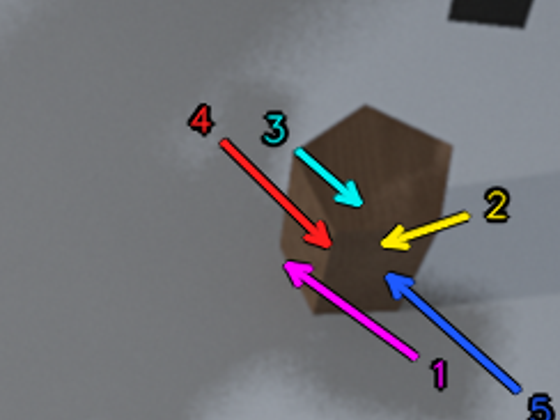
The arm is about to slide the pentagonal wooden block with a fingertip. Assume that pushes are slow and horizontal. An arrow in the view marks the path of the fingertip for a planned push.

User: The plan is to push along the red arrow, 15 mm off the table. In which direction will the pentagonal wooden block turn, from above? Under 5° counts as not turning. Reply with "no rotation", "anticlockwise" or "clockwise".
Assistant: anticlockwise
